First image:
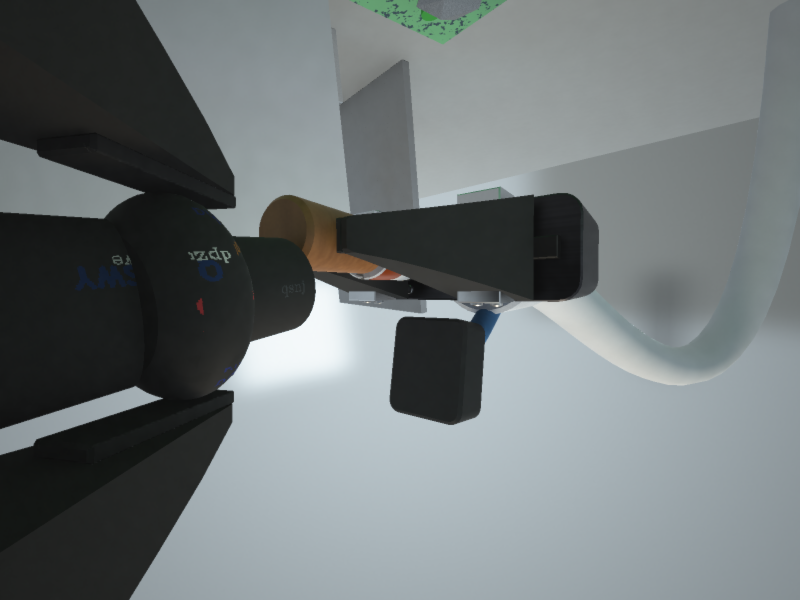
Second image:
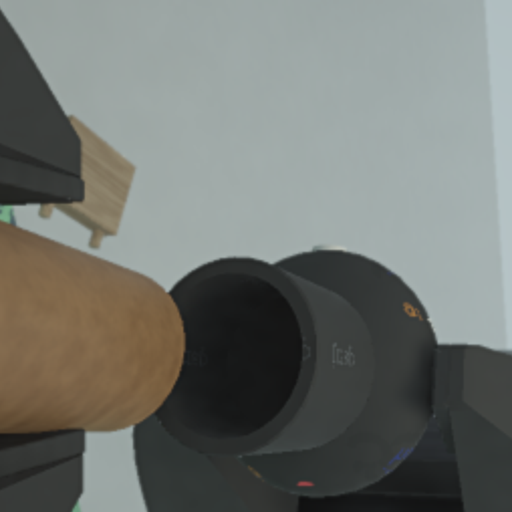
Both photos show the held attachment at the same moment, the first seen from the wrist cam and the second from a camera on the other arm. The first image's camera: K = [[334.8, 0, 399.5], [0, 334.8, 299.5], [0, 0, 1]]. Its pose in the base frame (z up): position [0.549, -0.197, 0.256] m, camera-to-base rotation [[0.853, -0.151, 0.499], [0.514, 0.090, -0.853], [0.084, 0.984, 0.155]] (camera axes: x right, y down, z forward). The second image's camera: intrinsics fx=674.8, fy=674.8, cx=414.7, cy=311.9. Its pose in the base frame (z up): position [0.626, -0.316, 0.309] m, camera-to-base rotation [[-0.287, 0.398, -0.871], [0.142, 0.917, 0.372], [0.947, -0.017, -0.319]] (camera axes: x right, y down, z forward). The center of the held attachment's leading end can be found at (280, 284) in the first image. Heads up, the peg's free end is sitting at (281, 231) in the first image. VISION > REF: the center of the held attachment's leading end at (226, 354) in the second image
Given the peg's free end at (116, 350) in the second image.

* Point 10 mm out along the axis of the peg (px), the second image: (162, 358)
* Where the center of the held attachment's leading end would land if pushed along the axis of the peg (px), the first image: (284, 284)
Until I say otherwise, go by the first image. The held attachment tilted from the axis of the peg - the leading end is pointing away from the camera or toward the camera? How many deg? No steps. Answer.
0 degrees
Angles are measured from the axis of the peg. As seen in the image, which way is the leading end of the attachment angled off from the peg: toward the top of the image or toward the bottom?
top
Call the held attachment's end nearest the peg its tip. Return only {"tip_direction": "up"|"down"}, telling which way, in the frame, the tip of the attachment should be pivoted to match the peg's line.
{"tip_direction": "down"}
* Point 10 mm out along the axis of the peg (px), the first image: (248, 225)
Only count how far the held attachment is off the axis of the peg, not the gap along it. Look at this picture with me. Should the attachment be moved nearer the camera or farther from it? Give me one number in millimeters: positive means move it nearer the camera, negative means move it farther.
-2 mm
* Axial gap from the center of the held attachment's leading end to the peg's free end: 1 mm
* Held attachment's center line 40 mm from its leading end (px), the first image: (74, 310)
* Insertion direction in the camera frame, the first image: [0.44, -0.04, 0.89]
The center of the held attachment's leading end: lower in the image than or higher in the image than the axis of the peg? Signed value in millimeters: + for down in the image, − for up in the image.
13
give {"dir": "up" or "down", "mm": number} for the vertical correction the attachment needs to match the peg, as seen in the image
{"dir": "up", "mm": 13}
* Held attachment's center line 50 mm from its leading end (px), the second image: (371, 378)
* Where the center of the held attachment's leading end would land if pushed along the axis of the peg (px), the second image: (221, 353)
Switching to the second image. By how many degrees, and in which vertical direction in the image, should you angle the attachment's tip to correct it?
2° up
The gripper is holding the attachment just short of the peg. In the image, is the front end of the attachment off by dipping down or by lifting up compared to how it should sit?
down
